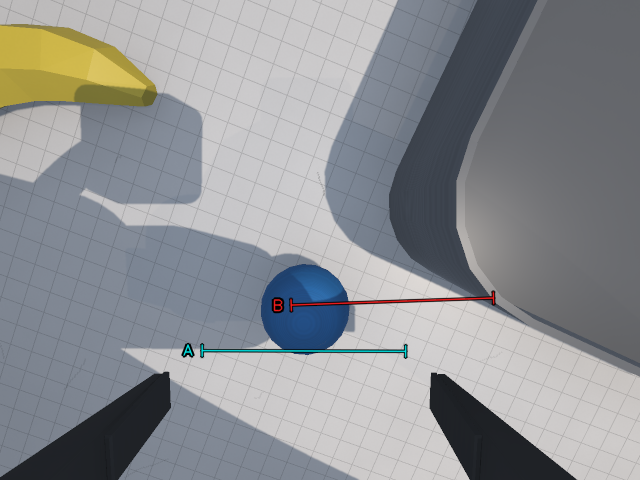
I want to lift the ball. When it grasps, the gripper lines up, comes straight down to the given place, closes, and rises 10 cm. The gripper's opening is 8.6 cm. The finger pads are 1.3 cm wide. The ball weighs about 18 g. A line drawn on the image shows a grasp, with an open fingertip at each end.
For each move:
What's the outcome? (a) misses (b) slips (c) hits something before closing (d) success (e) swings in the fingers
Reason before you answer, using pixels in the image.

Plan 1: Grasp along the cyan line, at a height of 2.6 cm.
Open fingertips: [202, 350] and [405, 351]
Way in: clear.
The fingers overlap it by 1.0 cm from their tips.
They meet a corner or a slope.
That's too steep for friction to hold.
Answer: b
